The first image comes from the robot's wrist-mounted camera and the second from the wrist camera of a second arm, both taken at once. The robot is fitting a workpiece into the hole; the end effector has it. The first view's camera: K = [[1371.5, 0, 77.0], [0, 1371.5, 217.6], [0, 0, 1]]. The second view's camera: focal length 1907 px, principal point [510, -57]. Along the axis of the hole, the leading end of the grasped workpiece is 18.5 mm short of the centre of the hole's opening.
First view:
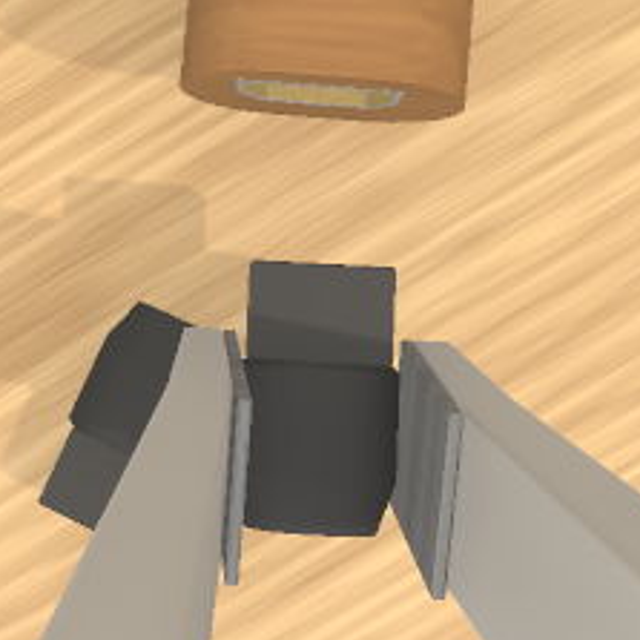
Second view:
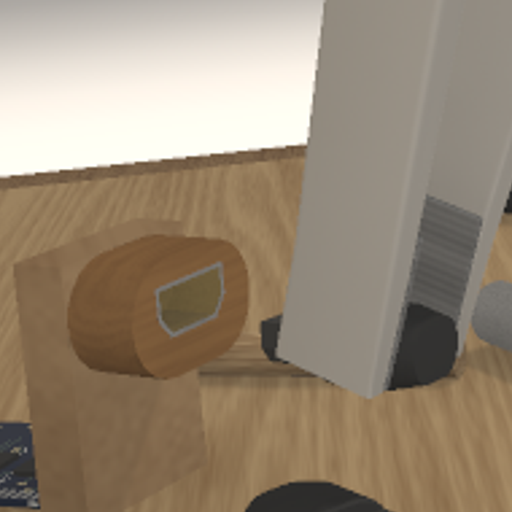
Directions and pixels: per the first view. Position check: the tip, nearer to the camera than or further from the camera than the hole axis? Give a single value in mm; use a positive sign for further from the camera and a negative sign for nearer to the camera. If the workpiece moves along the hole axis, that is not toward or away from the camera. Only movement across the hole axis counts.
5
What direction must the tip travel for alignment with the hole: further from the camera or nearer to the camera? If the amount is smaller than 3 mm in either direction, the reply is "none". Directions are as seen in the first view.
nearer
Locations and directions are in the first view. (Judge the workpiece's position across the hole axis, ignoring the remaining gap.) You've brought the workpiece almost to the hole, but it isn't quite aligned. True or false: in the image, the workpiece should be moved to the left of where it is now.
True
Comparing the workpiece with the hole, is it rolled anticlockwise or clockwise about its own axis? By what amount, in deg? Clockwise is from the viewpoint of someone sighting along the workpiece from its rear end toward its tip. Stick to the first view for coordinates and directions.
clockwise, 5°
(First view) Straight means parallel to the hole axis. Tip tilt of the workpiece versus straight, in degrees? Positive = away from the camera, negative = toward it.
-2°
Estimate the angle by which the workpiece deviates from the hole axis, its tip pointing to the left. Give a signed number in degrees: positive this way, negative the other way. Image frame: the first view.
3
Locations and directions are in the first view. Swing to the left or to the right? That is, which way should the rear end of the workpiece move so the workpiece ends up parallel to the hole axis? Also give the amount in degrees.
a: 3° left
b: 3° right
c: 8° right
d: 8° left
a
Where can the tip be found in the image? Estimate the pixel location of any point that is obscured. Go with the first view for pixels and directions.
[319, 265]
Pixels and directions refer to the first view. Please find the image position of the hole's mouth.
[317, 95]
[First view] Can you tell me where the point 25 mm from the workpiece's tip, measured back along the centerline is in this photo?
[310, 488]
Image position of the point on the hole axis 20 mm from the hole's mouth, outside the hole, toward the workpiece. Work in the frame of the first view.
[301, 272]
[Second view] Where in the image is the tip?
[286, 332]
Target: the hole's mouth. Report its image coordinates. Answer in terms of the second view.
[191, 301]
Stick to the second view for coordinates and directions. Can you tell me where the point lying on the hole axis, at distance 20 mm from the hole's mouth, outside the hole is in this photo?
[283, 309]
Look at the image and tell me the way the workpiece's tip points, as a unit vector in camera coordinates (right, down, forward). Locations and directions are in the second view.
[-0.89, -0.01, 0.46]
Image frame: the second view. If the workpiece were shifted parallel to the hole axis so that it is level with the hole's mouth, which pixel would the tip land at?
[202, 324]
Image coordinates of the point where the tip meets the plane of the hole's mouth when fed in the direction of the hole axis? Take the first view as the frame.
[333, 106]
